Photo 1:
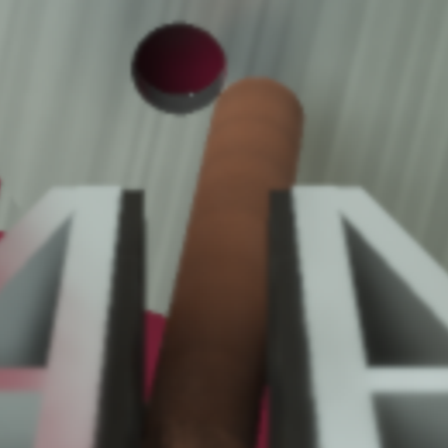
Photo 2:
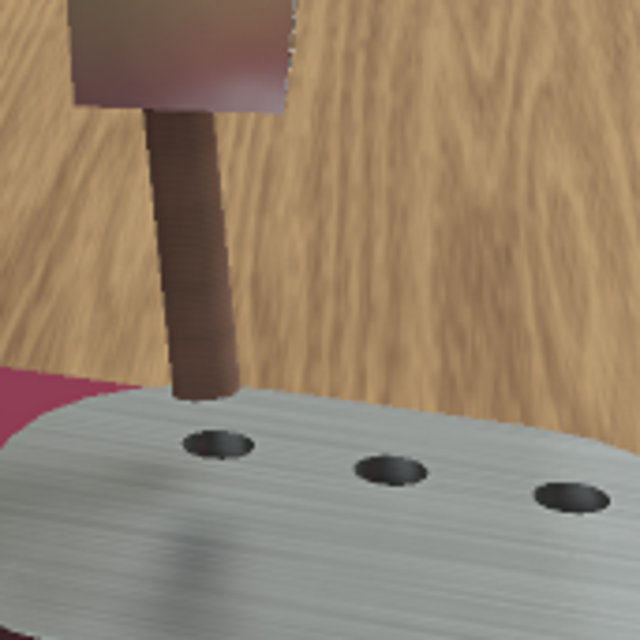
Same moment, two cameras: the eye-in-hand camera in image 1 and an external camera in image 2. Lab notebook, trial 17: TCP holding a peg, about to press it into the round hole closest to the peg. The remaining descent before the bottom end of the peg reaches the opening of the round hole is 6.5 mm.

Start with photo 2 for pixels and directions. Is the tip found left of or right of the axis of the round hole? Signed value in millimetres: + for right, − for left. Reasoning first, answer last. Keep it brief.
Tip at (206, 391), round hole at (218, 444)
Gap along the axis ≈ 6.5 mm
Pushed straight in, it lands at (203, 467)
Its miss has a component of 13.6 px left
Scale that way ≈ 12.7 px/mm
Offset = 13.6 / 12.7 = 1.1 mm
So: -1.1
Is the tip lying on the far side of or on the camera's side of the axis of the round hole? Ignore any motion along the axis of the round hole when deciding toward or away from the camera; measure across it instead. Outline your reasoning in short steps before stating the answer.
Photo 2: tip at (206, 391), round hole at (218, 444)
Photo 1: tip at (258, 118), round hole at (179, 69)
Let g be the gap along the axis, d the offset away from photo 2's camera, and s the offset to the right in photo 2
s ≈ -1.1 mm
In photo 2 it looks 4.1 mm out along the axis: 0.92 g + 0.4 d = 4.1
In photo 1 it looks 4.7 mm across the axis (right is positive): -1.0 d - 0.08 s = 4.7
Solving: g = 6.5 mm, d = -4.6 mm
So: Camera's side
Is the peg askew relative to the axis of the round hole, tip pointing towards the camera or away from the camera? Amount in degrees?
7° towards
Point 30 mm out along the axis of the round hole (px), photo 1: (172, 266)
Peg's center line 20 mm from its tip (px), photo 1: (224, 305)
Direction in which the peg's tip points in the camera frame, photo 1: [0.11, -0.35, 0.93]
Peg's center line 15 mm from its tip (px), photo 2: (187, 203)
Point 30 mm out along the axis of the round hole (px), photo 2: (233, 82)
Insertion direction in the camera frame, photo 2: [0.01, 0.91, 0.41]
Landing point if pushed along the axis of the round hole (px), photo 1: (256, 82)
